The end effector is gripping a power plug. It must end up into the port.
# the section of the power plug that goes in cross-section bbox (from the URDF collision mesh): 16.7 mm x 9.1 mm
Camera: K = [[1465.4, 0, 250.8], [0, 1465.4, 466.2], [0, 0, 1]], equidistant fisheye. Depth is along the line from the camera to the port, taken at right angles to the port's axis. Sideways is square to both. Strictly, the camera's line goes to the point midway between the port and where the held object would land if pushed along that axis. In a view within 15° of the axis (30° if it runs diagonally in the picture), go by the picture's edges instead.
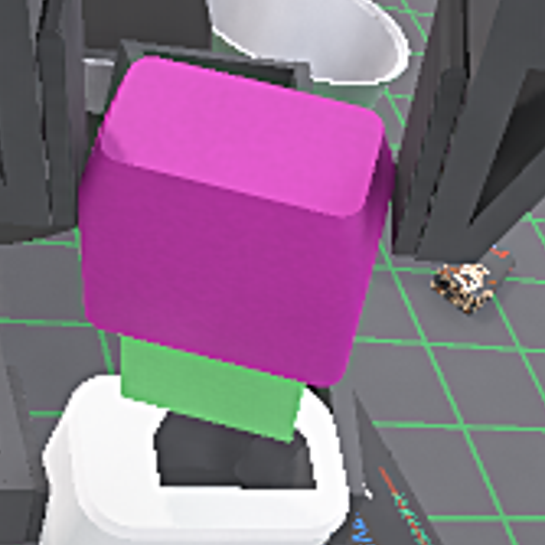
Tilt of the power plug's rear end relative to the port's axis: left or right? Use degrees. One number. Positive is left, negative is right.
+12
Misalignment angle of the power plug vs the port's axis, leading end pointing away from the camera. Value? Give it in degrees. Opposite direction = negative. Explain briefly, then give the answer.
Leading end at (218, 380)
30 mm back along its center line: (236, 206)
If it were straight, that would be at (340, 198)
The difference has a component of 55.0 px closer to the camera
At about 9.1 px/mm, that's 55.0 / 9.1 = 6.0 mm
Its rear end leans asin(6.0 / 30) = 12° that way, so its leading end points farther from the camera
So: +12
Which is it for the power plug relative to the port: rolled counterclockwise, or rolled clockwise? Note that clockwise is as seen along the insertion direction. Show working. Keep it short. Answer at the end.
Across its leading end, its midline runs from (135, 358) to (301, 402)
Matched to the port, that would run from (132, 389) to (303, 371)
So it's rolled about 23° clockwise
So: Clockwise
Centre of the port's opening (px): (233, 446)
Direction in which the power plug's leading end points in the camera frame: [-0.07, 0.41, 0.91]
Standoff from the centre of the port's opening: 9.1 mm
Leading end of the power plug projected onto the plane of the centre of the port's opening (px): (188, 424)
